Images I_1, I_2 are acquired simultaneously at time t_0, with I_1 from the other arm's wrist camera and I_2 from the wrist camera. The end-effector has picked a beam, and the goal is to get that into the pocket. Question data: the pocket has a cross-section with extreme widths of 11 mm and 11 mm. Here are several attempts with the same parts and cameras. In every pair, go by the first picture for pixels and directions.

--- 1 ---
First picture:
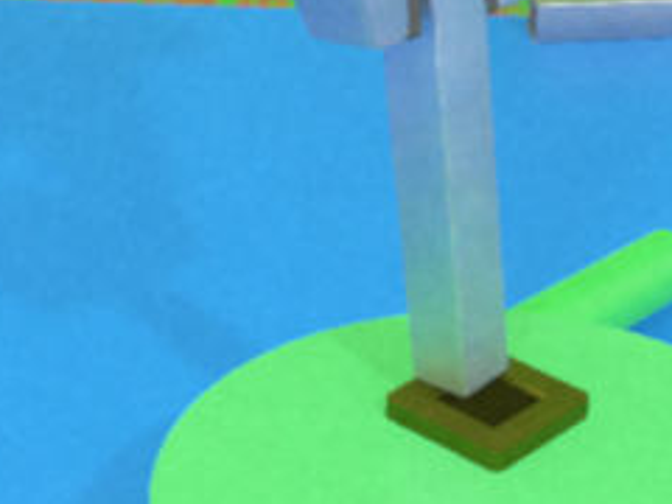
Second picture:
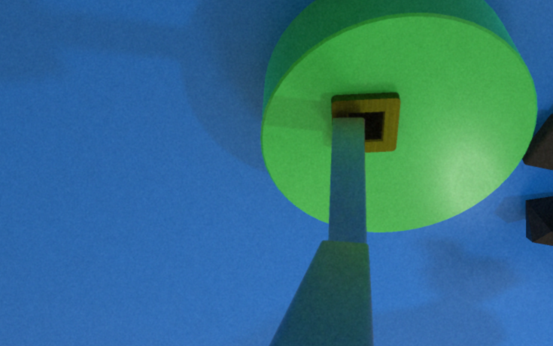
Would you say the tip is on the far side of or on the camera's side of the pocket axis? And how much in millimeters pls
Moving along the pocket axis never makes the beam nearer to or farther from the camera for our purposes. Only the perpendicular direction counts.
4.0 mm to the far side
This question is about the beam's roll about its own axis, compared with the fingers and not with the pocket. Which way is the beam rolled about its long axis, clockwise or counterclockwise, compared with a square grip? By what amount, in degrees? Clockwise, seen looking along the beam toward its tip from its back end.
1° clockwise
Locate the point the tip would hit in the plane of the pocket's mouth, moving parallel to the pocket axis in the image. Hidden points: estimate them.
(460, 379)
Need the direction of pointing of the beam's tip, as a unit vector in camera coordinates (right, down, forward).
[0.10, 0.83, 0.55]

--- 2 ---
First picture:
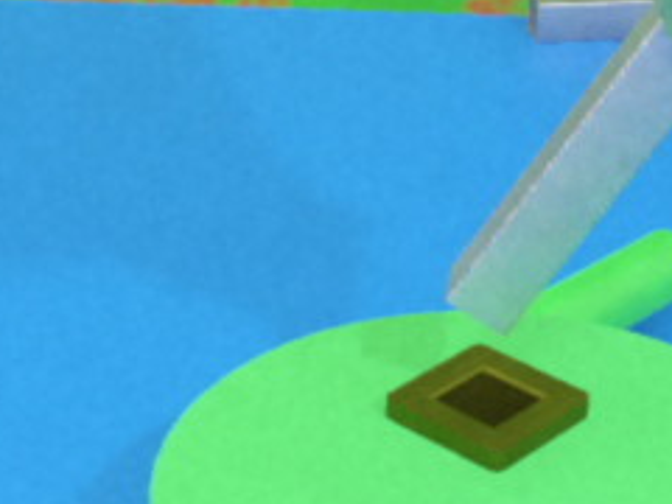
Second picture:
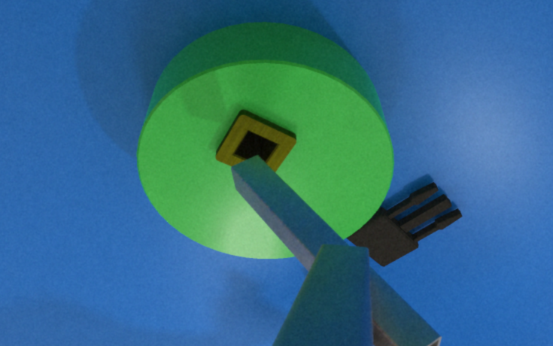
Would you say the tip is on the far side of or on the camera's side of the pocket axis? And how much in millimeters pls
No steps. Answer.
1.8 mm to the far side
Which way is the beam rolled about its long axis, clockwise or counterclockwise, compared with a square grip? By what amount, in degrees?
0°
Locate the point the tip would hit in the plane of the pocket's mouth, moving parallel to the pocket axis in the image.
(473, 388)
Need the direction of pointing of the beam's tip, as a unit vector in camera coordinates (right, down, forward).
[-0.52, 0.68, 0.52]

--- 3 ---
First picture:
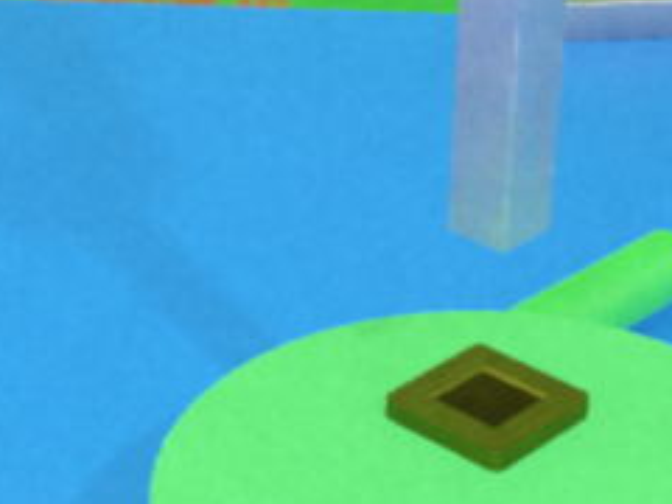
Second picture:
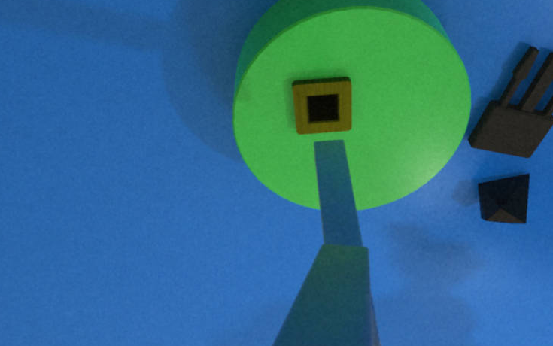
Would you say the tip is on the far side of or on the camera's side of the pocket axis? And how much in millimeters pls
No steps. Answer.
0.0 mm
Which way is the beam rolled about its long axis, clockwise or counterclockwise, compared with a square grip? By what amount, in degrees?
0°
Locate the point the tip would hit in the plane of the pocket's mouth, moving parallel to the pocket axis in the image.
(488, 395)
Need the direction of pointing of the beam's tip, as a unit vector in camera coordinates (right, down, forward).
[-0.01, 0.84, 0.54]
